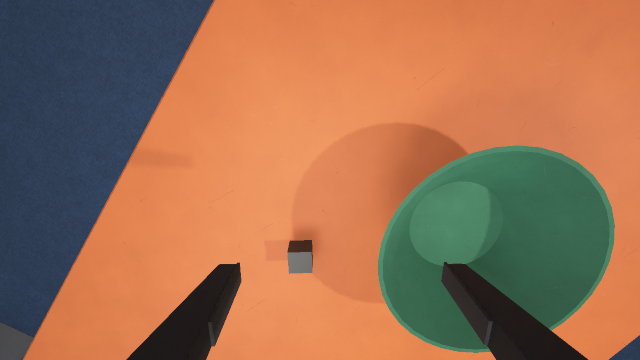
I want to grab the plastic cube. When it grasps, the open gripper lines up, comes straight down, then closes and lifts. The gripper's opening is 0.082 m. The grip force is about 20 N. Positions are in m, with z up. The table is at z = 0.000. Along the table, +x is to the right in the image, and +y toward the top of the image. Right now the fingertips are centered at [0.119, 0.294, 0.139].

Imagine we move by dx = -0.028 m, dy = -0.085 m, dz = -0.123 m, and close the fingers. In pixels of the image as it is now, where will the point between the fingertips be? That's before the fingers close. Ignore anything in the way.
[297, 272]

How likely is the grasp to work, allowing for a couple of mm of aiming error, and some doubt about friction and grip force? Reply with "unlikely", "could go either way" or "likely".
could go either way

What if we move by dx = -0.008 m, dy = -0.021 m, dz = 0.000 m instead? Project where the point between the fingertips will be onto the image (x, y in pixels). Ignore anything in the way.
[322, 314]

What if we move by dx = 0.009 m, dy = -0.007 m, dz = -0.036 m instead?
[353, 242]

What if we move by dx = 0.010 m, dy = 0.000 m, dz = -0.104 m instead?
[343, 190]

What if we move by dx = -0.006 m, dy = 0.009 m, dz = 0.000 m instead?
[327, 252]
